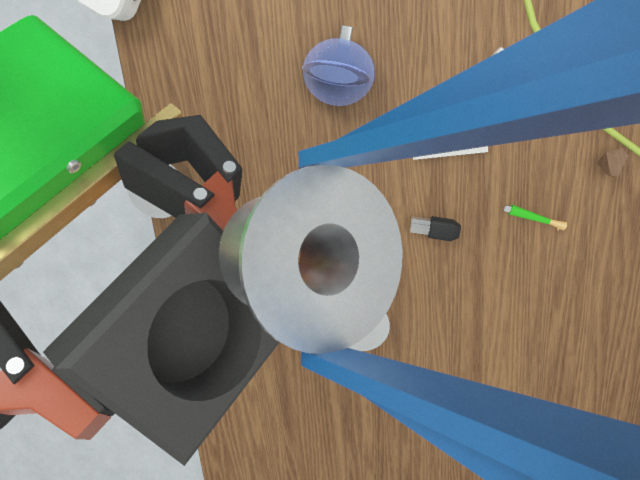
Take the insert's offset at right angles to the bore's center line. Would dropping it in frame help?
Yes
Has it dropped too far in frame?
No
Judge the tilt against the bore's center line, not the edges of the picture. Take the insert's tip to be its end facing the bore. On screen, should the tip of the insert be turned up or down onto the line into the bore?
down
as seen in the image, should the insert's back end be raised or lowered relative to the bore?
it should be raised.
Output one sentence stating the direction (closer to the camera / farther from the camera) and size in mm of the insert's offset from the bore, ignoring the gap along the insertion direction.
The insert is 9.4 mm farther from the camera.
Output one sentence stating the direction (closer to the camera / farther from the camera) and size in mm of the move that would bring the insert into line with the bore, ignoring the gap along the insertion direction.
Move it 9.4 mm closer to the camera.
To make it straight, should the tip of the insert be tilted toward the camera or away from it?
The tip should be tilted 4.1° toward the camera.
